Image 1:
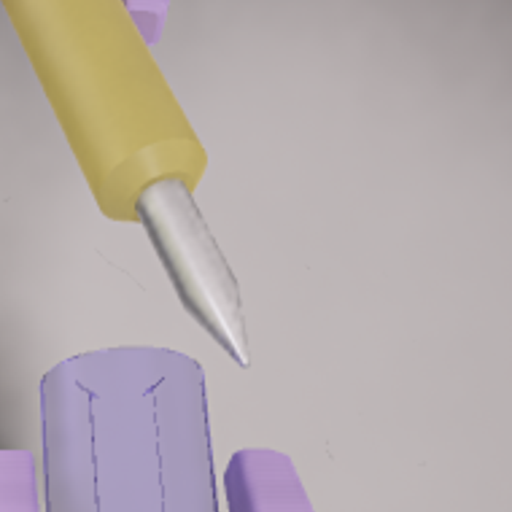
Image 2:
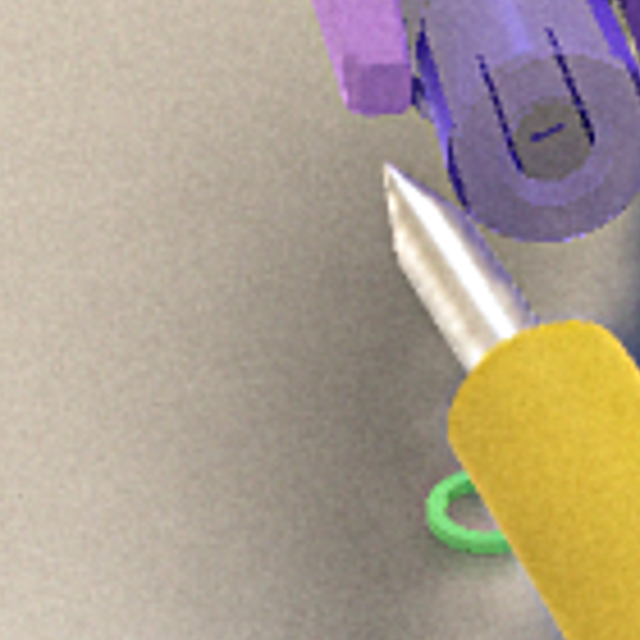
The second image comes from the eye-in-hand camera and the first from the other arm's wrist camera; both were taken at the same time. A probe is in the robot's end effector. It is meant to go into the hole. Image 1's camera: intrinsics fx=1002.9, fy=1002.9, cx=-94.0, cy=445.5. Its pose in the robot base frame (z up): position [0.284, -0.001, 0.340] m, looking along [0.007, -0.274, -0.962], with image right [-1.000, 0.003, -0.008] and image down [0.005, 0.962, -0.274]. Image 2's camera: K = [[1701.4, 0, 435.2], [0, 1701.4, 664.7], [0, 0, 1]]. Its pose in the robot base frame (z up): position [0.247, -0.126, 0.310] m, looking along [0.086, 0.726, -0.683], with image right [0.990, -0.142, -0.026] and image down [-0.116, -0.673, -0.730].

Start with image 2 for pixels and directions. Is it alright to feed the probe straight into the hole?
Not yet. Tilt the probe's back end 12 degrees left and 13 degrees closer to the camera, pivoting on its leading end. Move the probe 10 mm right and 3 mm farther from the camera. Then slide it straight in.
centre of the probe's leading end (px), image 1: (246, 366)
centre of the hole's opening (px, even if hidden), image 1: (120, 377)
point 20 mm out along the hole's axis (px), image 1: (104, 174)
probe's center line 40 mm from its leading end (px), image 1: (82, 46)
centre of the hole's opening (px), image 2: (555, 151)
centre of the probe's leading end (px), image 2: (387, 168)
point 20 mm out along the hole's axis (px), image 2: (626, 337)
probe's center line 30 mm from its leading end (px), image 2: (610, 512)
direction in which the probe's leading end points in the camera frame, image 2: [-0.40, -0.75, 0.53]
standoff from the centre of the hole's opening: 1 mm
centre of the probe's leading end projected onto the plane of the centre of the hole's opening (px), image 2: (386, 161)
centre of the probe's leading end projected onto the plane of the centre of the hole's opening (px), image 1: (247, 375)
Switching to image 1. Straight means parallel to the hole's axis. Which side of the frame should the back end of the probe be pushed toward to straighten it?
Right
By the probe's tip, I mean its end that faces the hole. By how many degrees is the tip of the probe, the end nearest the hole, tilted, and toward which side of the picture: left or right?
17° to the right
